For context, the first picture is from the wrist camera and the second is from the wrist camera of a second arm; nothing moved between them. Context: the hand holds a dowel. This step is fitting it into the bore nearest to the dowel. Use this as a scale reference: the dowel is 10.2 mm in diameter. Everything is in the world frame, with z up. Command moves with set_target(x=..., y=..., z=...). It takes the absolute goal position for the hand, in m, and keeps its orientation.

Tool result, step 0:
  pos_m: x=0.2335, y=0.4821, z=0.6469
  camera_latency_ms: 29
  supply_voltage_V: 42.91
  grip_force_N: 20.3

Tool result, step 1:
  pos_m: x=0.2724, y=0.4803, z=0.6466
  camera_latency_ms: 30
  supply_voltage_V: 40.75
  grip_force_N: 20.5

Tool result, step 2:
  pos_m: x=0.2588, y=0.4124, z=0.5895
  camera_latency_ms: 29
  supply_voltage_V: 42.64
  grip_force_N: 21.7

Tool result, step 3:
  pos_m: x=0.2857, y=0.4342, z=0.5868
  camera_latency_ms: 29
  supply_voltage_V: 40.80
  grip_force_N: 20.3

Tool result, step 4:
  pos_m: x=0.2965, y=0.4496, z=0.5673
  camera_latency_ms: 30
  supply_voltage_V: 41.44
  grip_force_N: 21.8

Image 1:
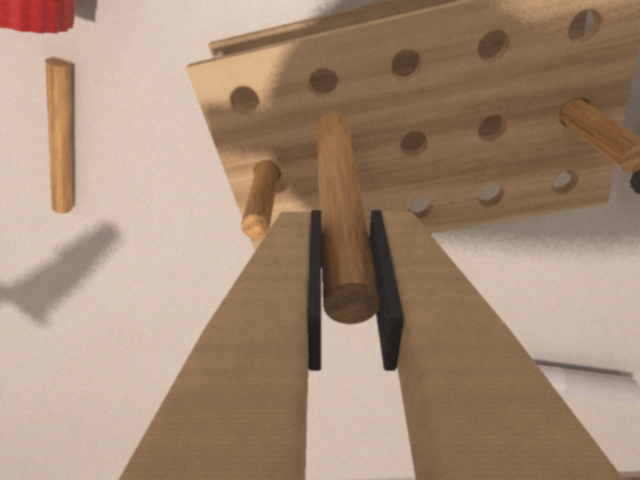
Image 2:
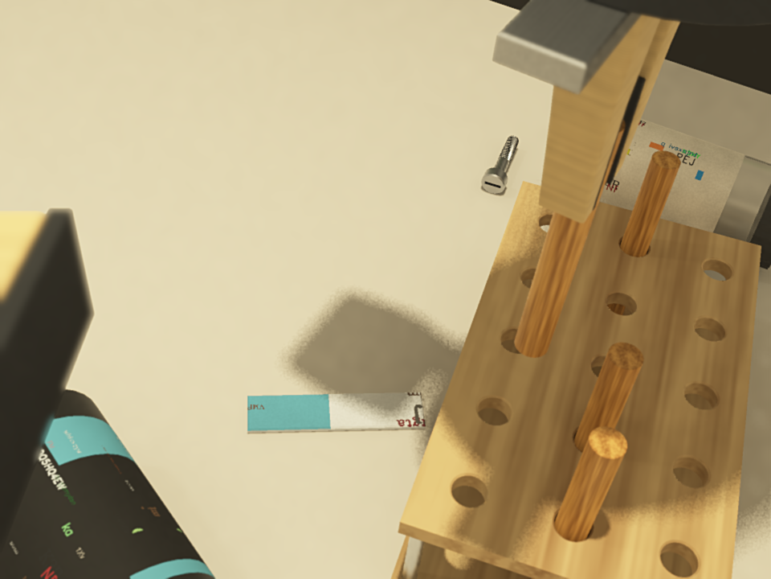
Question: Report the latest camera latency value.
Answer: 30 ms
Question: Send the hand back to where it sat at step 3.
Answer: set_target(x=0.2857, y=0.4342, z=0.5868)
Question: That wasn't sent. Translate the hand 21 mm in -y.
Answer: set_target(x=0.2965, y=0.4286, z=0.5673)
